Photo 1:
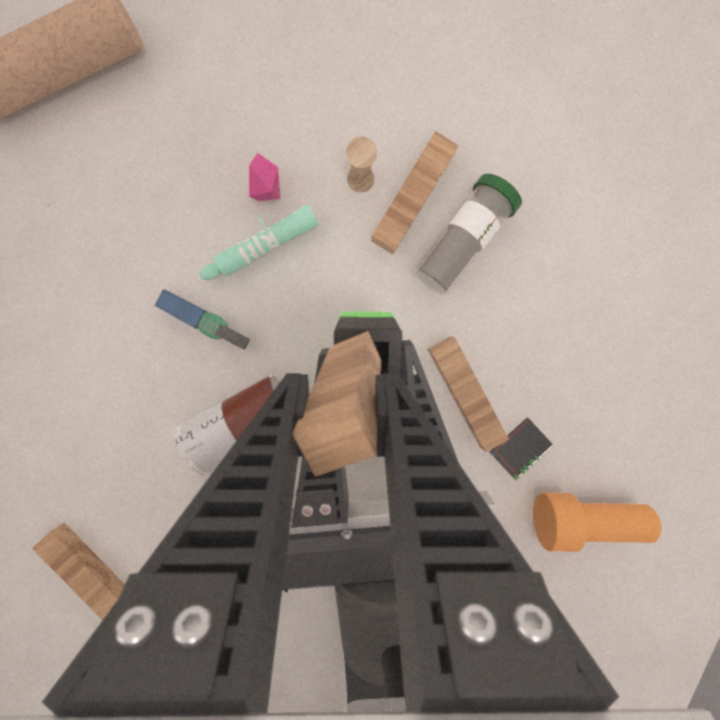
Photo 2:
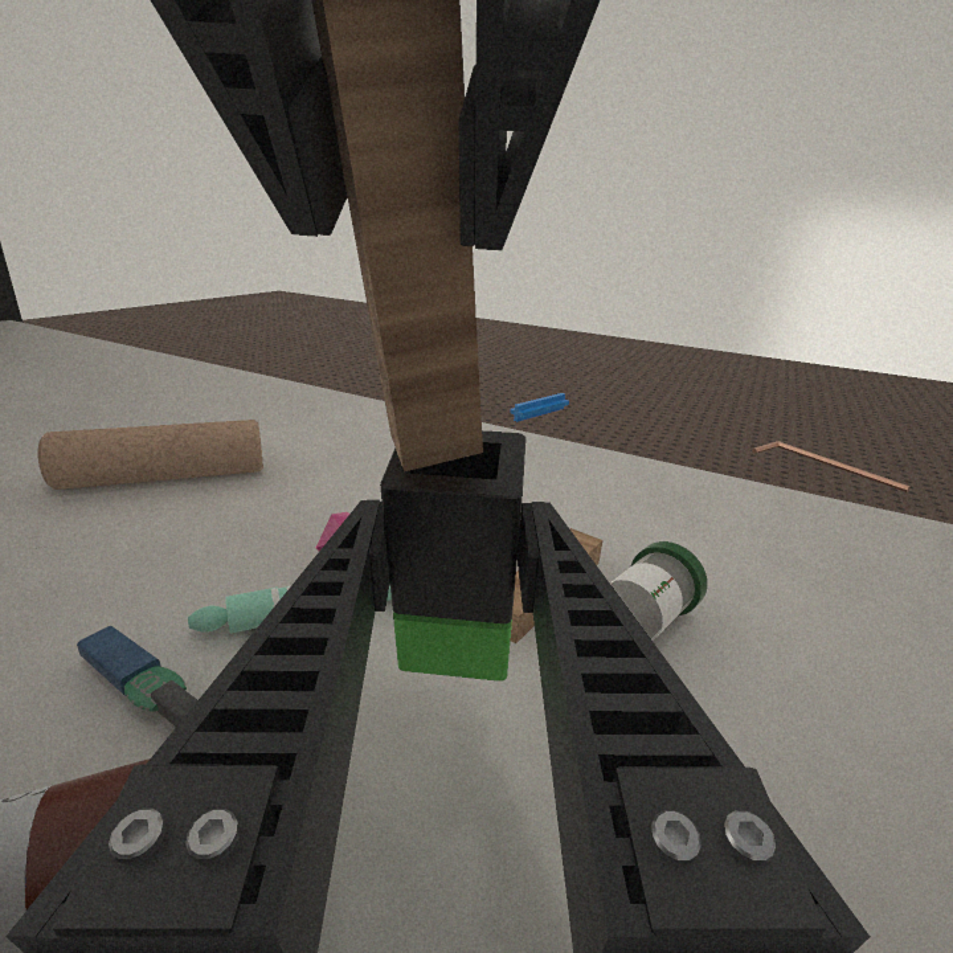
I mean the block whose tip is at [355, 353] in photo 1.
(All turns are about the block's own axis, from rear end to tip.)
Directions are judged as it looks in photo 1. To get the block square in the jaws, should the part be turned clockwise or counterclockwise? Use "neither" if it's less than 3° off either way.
clockwise

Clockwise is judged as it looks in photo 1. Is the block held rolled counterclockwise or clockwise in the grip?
counterclockwise

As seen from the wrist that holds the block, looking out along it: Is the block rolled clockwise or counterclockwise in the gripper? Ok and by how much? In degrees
24° counterclockwise
